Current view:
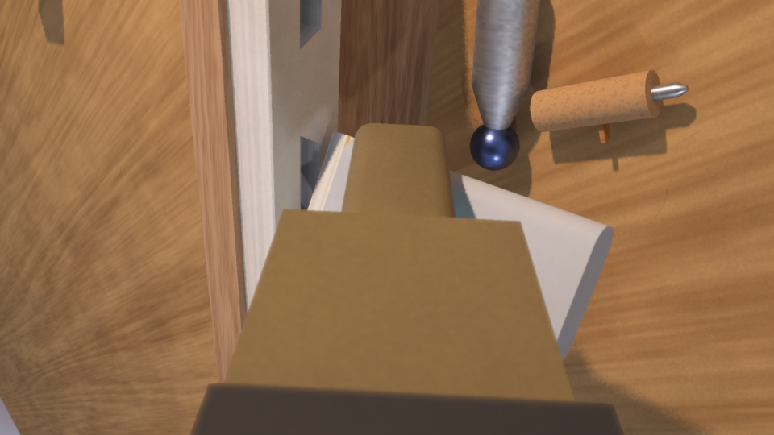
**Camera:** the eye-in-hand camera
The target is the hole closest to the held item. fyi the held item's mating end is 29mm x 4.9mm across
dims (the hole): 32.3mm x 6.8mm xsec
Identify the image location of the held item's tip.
(322, 184)
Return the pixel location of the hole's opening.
(309, 188)
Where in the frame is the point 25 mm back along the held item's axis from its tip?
(393, 215)
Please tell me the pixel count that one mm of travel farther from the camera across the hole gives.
2.4
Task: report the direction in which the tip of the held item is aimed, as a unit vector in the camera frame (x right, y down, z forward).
[-0.76, -0.33, 0.57]
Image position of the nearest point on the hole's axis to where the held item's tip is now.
(318, 192)
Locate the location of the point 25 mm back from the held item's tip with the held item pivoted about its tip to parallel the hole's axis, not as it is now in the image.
(394, 220)
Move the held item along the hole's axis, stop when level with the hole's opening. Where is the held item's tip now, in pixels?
(313, 180)
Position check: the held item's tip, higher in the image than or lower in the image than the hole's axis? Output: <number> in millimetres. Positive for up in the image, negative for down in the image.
2
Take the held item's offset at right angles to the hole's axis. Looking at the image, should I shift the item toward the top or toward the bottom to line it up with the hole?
Shift it toward the bottom of the image.
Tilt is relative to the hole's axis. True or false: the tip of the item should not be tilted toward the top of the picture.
False
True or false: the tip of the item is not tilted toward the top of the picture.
True
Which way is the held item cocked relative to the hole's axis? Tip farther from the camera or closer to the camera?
farther
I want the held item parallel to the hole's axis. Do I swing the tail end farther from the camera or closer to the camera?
farther
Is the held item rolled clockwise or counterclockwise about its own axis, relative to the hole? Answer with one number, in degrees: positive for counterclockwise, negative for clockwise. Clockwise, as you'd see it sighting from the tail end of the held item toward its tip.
-27
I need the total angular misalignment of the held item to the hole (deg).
3
